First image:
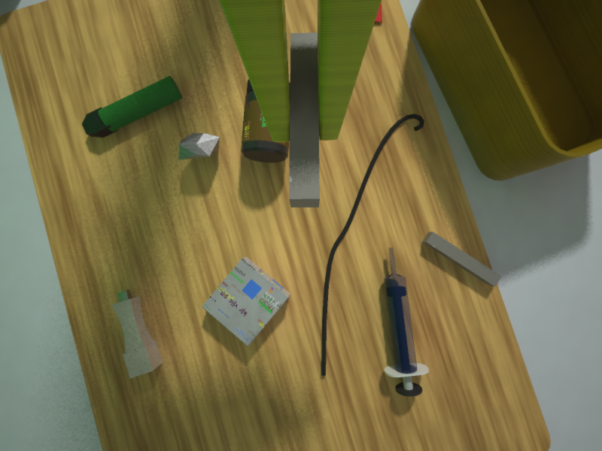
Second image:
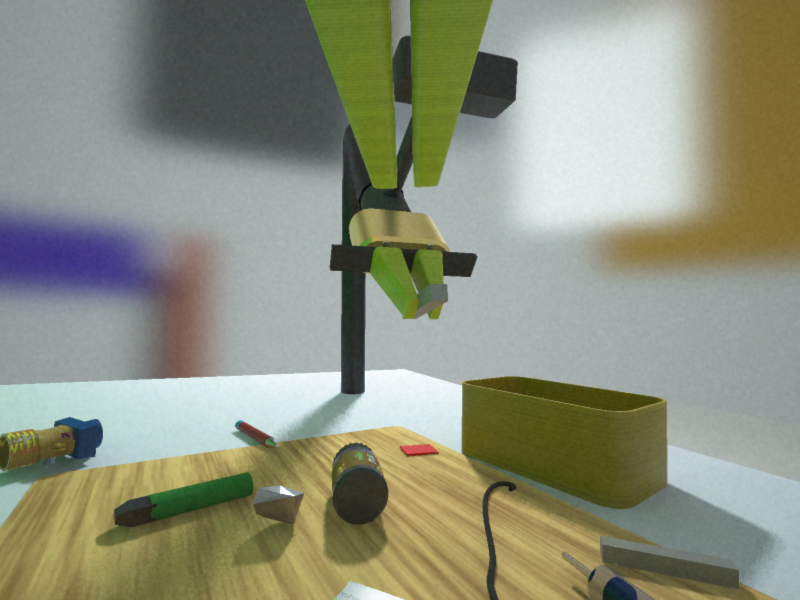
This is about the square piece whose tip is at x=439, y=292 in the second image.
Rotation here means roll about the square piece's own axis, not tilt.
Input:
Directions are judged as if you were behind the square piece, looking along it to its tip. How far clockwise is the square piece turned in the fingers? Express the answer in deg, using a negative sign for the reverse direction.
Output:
0.0
